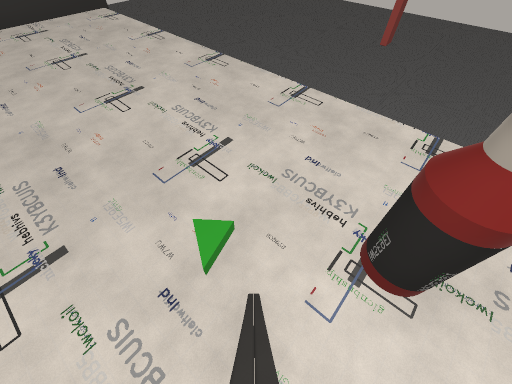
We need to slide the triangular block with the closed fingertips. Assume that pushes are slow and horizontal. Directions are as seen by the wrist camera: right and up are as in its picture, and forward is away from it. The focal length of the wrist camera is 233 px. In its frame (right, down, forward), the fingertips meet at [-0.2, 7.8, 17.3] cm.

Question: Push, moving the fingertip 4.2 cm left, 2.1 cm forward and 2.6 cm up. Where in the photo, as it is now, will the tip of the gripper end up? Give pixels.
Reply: [203, 253]

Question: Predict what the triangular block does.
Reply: It slides, and turns clockwise by about 25° (seen from above).

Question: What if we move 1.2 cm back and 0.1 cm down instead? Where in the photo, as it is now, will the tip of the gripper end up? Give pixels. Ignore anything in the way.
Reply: [254, 304]
